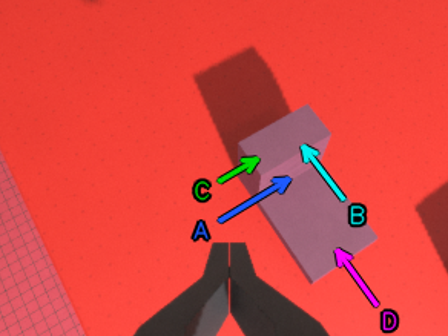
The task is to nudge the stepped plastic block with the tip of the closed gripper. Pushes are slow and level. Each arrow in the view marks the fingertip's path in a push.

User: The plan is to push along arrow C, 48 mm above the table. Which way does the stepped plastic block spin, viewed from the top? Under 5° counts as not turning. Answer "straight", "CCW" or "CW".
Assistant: CW
